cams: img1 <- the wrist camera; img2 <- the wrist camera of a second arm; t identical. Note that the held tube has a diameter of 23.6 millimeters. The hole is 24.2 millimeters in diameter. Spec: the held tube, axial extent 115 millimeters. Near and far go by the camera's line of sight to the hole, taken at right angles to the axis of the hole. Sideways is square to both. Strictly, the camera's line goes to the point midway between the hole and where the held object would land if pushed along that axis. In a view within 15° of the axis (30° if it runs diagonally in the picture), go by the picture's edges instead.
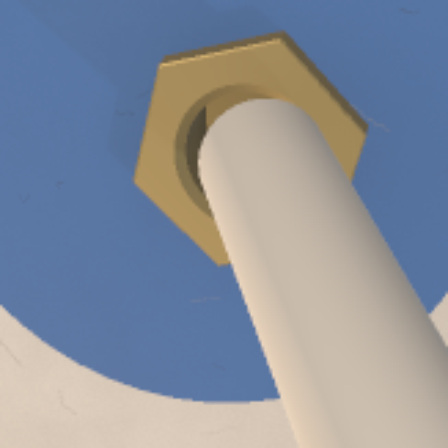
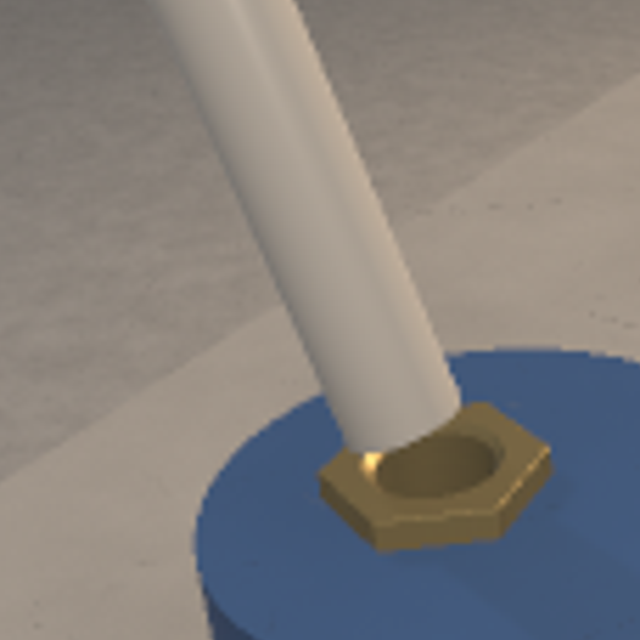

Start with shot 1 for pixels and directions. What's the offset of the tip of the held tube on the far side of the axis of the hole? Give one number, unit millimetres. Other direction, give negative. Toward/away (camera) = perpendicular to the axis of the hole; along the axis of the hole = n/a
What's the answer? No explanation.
-4.1
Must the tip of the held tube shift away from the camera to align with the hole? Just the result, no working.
Yes
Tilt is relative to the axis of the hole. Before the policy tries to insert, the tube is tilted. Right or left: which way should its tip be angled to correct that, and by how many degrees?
Right, 18 degrees
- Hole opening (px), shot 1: (247, 159)
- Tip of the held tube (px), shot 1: (263, 162)
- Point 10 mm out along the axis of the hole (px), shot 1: (241, 177)
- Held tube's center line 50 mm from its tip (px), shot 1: (328, 299)
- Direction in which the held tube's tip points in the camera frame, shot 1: [-0.26, -0.62, 0.74]
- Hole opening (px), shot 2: (433, 458)
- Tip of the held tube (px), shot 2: (404, 422)
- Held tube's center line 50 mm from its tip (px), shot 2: (301, 184)
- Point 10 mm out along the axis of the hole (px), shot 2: (428, 413)
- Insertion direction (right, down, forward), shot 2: [0.08, 0.91, 0.41]
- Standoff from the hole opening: 9.8 mm
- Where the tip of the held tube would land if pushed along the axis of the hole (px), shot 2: (410, 465)
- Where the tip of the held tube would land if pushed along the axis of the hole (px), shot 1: (269, 145)
